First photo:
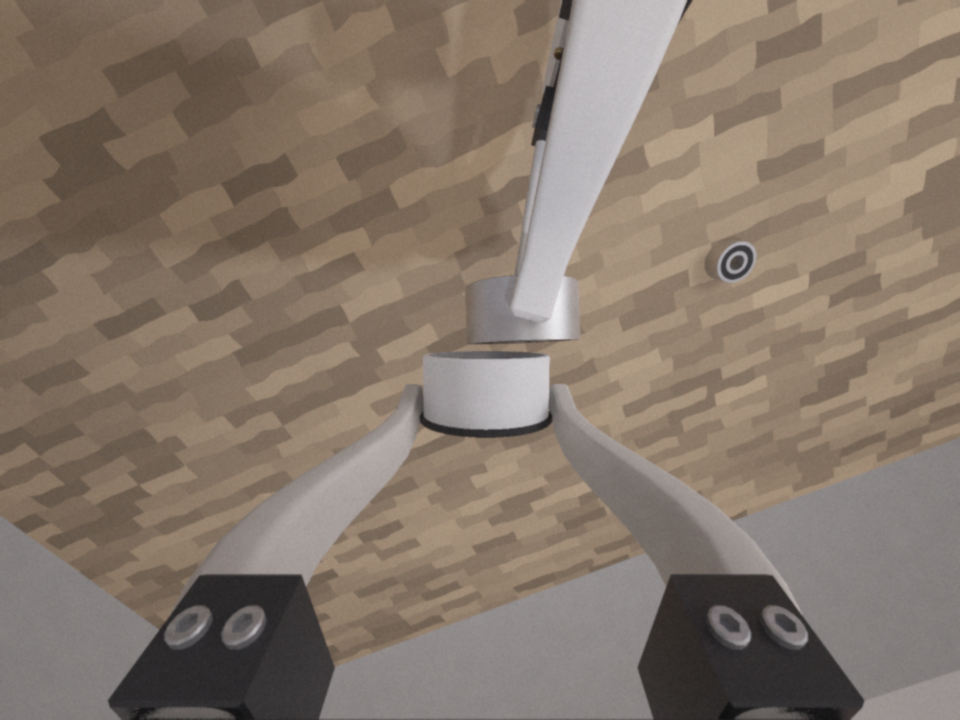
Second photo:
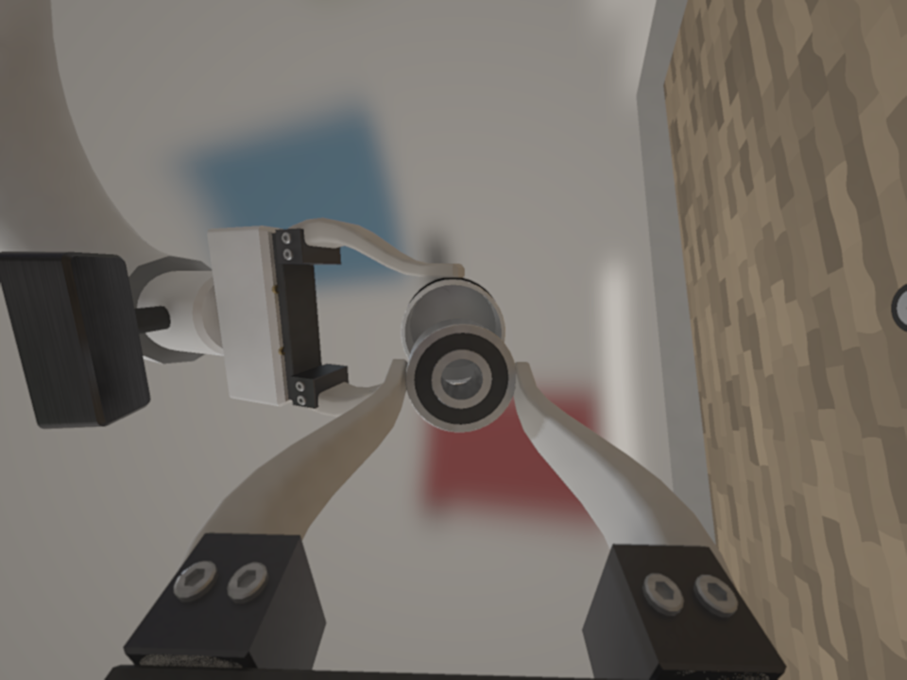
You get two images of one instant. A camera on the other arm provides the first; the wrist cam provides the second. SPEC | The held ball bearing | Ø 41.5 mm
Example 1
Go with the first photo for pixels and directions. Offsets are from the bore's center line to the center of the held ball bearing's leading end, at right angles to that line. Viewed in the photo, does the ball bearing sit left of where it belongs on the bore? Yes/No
No

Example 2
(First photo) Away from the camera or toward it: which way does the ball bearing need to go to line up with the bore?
toward

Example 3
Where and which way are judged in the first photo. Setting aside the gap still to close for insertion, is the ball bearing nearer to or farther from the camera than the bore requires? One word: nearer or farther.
farther

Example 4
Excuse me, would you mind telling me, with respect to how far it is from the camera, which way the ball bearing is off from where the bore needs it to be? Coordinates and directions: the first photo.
Too far from the camera

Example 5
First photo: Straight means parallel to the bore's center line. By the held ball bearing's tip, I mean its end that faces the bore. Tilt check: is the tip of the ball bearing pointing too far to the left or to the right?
right

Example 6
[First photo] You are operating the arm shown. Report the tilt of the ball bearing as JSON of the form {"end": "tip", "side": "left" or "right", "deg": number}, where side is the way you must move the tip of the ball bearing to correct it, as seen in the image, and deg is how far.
{"end": "tip", "side": "left", "deg": 2.3}

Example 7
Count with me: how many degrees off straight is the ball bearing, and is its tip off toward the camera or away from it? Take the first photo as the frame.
3.7 degrees, toward the camera.

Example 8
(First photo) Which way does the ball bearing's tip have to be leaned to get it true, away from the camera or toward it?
Away
